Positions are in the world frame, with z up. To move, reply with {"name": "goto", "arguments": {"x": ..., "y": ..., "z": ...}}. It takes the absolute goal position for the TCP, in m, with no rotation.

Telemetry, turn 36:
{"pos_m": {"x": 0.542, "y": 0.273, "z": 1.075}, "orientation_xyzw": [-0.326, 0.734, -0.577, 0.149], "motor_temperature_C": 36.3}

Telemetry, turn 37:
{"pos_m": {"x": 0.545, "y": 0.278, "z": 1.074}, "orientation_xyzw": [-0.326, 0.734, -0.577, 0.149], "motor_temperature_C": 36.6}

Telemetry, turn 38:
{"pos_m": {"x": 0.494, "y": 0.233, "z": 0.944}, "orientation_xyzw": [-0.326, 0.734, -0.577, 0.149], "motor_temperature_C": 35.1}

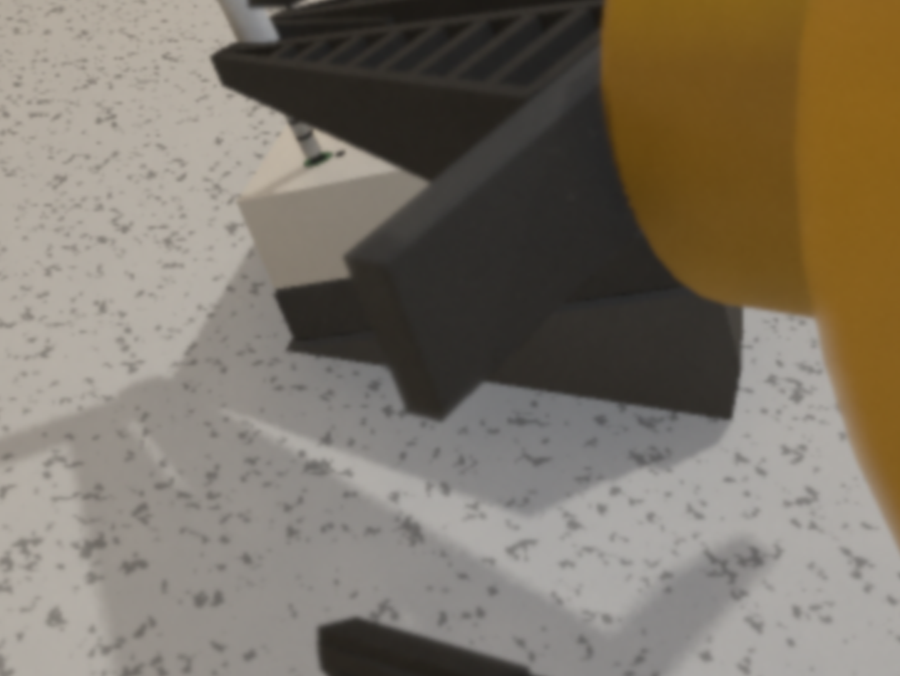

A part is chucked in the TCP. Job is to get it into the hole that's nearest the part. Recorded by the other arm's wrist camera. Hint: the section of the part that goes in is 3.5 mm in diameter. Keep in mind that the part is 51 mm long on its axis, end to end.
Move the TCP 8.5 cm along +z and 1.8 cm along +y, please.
{"name": "goto", "arguments": {"x": 0.494, "y": 0.251, "z": 1.029}}
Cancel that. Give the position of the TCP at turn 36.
{"x": 0.542, "y": 0.273, "z": 1.075}
